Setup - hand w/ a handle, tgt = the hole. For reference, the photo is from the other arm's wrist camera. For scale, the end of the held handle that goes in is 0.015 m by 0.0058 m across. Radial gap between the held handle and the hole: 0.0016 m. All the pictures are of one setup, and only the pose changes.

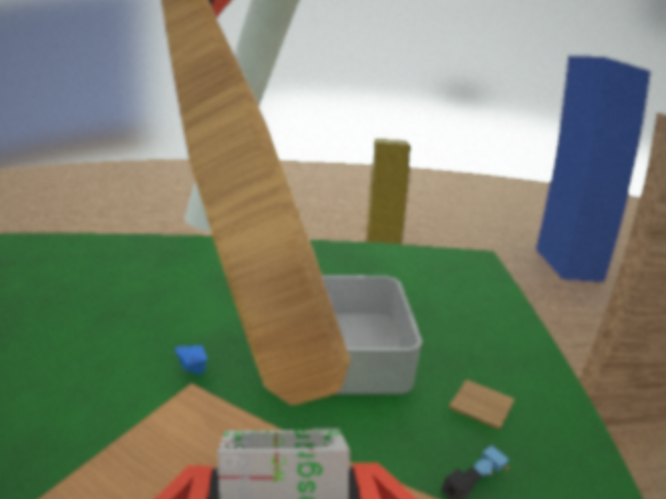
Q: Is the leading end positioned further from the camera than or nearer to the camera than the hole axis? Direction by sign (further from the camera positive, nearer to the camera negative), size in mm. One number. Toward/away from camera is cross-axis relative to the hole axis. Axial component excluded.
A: -2.9

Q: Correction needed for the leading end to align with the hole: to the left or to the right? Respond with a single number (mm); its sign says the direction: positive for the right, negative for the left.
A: -5.5

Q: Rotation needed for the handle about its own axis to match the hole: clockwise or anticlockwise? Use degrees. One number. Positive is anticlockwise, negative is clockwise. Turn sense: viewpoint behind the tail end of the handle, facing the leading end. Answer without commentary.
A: +19

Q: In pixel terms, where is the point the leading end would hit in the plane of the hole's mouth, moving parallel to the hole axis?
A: [315, 445]

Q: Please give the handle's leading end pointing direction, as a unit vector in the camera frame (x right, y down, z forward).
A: [0.33, 0.94, 0.01]

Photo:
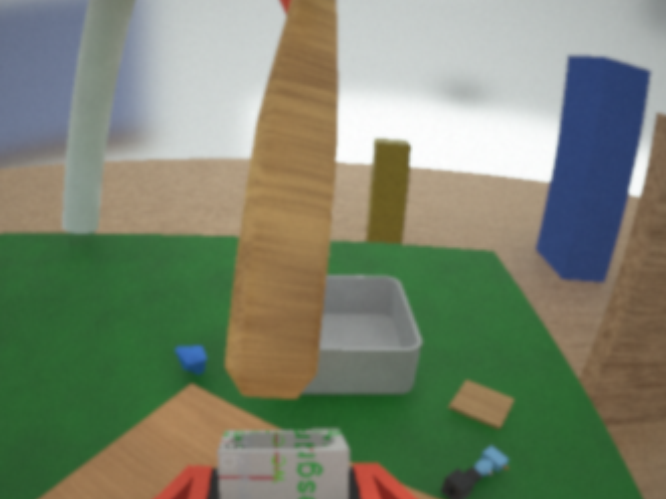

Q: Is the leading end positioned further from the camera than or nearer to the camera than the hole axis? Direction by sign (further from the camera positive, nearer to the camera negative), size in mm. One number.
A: -5.1

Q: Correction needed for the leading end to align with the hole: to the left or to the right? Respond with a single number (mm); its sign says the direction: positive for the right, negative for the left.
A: +2.1

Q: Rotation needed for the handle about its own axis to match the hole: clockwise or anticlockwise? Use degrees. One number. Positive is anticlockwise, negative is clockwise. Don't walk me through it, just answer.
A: -18

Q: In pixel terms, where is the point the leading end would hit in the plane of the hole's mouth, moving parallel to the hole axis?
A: [270, 449]

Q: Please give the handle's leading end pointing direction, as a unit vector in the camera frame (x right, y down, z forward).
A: [-0.10, 0.99, -0.10]

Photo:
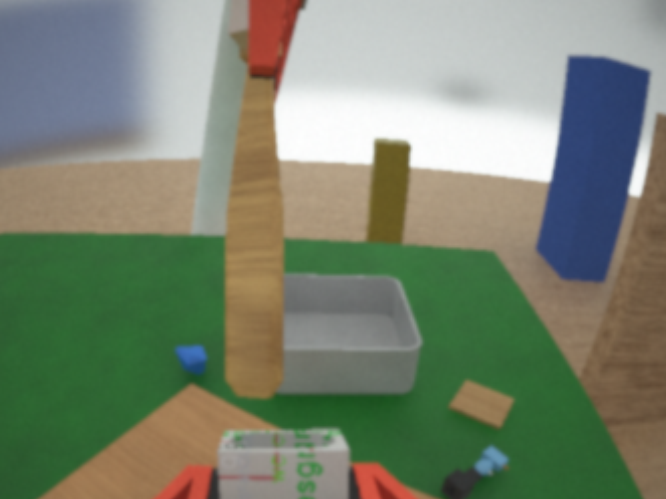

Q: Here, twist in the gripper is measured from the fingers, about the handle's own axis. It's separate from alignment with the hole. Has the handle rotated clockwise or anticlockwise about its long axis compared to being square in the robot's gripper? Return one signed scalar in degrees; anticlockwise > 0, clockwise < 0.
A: -22

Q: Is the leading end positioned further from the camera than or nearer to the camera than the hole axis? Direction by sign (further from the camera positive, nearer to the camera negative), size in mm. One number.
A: +33.4

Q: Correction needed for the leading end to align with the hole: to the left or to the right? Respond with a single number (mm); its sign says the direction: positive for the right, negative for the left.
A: +5.6

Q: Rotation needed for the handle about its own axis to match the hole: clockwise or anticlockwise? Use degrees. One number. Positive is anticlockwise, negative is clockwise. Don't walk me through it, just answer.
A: +22

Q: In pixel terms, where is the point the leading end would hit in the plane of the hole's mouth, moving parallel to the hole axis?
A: [254, 398]

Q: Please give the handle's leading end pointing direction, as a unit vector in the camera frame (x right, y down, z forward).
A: [0.00, 1.00, -0.05]

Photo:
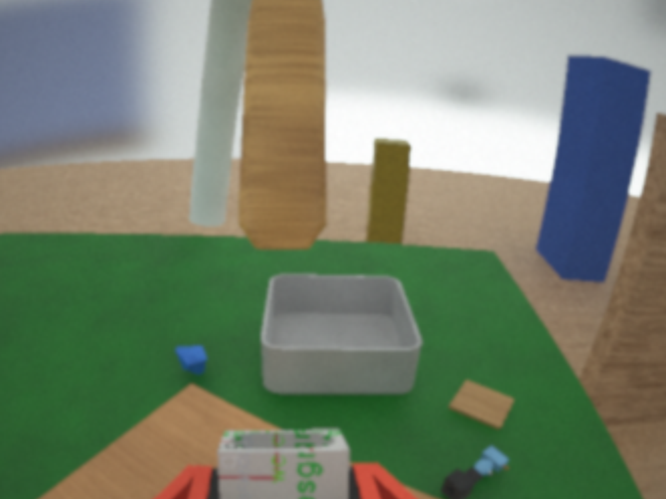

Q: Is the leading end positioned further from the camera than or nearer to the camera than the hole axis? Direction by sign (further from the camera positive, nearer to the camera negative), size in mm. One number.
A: 0.0

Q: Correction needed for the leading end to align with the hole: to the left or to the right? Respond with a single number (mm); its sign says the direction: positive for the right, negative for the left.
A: 0.0

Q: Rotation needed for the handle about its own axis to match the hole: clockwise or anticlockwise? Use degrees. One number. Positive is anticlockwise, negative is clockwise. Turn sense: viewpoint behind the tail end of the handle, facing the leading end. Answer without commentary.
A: 0

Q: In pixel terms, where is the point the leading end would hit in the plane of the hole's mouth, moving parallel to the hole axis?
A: [282, 440]

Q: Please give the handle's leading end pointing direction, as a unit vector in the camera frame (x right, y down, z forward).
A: [0.00, 1.00, -0.01]

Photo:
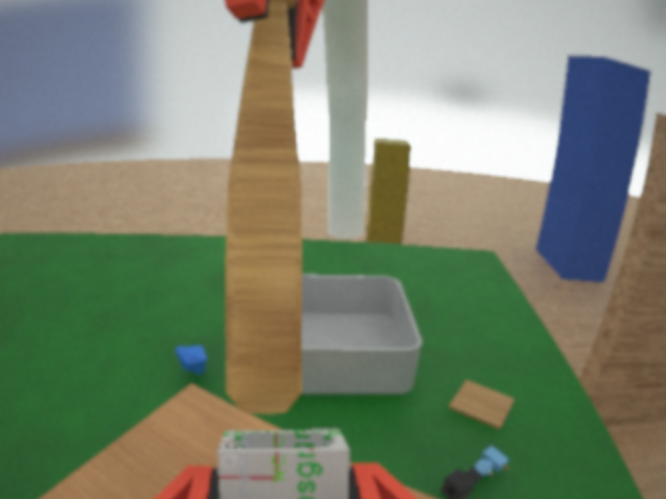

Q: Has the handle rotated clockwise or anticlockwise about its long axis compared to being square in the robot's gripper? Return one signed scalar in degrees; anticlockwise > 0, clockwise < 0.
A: +27

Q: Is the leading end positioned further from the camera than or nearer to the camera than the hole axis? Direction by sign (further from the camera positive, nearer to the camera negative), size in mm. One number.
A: +14.0

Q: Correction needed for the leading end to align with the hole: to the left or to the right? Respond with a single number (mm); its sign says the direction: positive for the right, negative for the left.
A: +3.3

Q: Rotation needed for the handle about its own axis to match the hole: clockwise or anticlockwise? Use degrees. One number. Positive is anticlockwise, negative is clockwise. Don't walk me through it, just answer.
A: -6

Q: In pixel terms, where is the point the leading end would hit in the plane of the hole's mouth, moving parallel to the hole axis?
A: [264, 419]

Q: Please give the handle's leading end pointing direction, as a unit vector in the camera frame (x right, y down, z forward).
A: [0.00, 1.00, 0.01]

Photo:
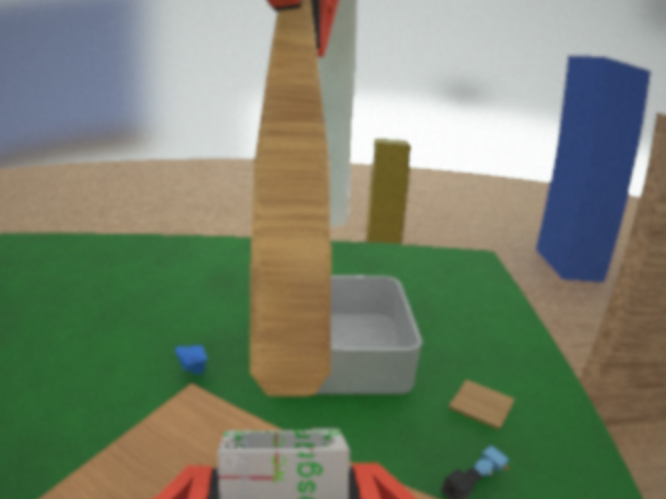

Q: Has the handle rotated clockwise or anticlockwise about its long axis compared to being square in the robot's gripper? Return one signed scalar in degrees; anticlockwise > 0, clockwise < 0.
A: +22

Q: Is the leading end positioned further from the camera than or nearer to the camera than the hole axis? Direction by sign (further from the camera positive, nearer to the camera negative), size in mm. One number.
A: +7.8

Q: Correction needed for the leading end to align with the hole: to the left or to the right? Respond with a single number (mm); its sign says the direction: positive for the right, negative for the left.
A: -1.6

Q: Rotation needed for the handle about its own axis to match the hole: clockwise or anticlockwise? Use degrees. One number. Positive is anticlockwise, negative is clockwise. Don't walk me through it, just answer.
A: -4

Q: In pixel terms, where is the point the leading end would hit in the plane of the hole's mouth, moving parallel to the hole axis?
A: [291, 427]

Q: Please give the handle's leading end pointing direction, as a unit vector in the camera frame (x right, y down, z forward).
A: [0.00, 1.00, -0.07]
